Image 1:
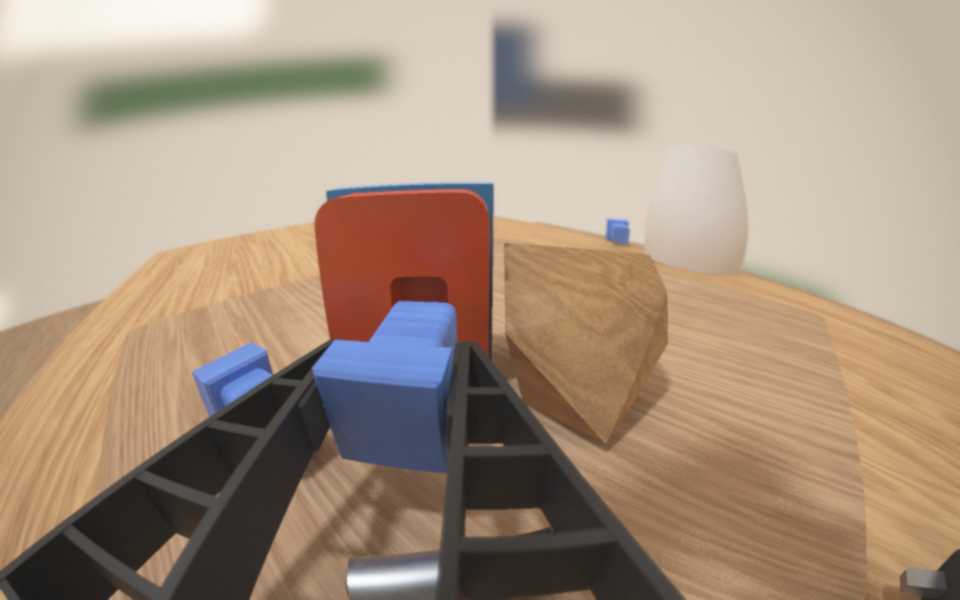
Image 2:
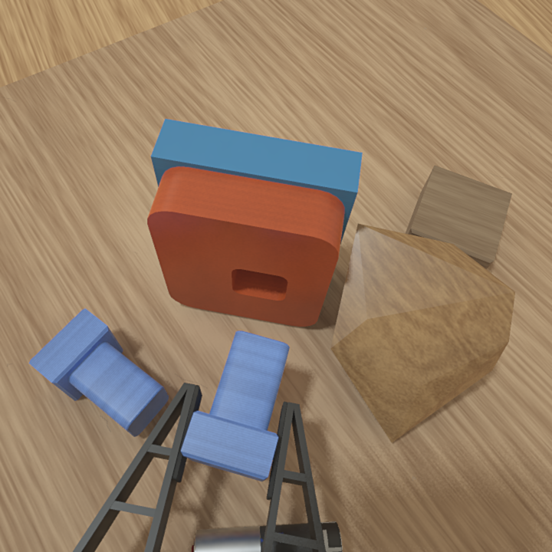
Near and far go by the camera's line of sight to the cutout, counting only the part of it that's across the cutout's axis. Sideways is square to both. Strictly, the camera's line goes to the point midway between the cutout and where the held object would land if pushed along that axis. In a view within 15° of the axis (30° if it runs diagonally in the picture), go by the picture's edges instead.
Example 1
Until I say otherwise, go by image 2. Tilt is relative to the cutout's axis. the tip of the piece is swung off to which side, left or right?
right
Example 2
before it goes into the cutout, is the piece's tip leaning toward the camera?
yes
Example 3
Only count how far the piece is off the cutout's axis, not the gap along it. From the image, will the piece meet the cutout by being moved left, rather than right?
Yes
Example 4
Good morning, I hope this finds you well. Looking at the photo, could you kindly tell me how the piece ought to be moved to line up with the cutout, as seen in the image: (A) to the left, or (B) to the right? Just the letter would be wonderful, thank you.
A
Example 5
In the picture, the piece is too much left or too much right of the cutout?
Too much right
